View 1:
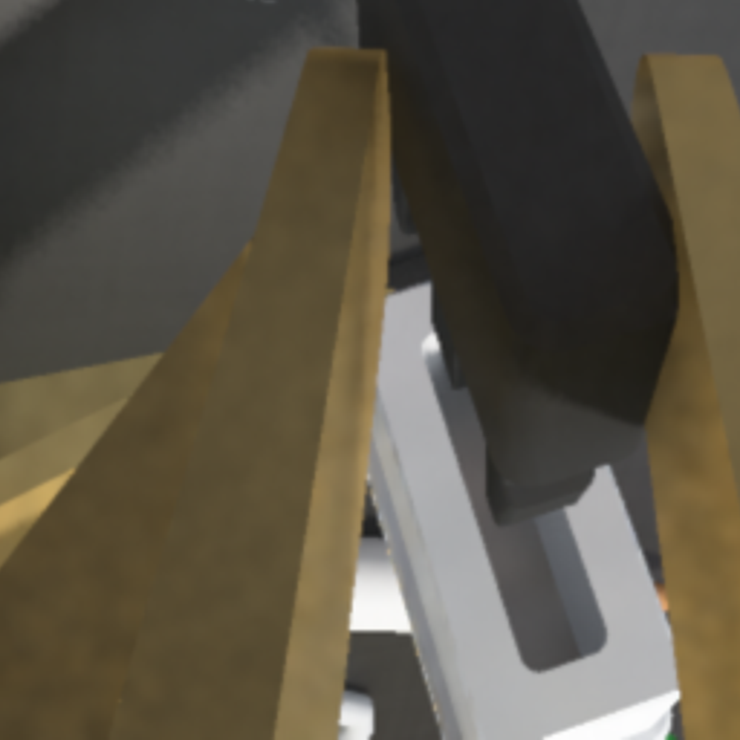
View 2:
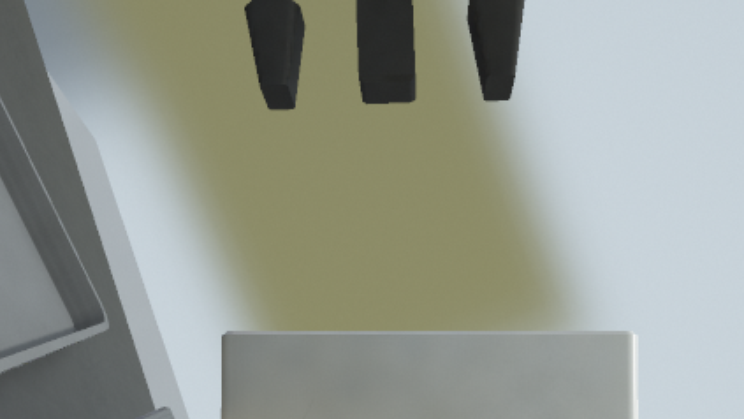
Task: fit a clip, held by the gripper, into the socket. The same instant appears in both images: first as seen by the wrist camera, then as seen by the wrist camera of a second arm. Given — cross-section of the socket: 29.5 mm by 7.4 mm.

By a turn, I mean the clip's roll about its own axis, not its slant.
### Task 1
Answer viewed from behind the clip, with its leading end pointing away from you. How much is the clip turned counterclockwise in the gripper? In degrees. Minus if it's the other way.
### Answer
19

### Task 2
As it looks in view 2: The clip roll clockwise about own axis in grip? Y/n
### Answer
Yes

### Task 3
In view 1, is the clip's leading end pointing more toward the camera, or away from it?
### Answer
Away

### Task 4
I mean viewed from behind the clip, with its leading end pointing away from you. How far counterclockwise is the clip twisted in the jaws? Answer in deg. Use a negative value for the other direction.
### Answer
19
